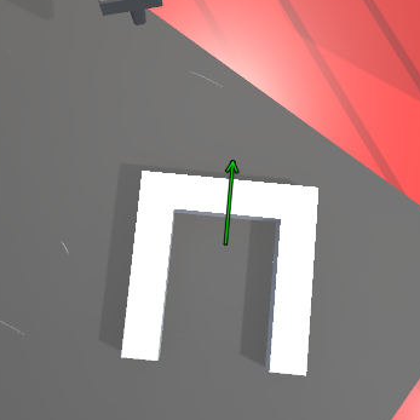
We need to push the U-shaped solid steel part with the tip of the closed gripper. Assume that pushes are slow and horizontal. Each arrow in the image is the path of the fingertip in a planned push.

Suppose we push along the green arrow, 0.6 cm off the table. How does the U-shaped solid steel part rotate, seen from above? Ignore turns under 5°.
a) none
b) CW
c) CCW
a
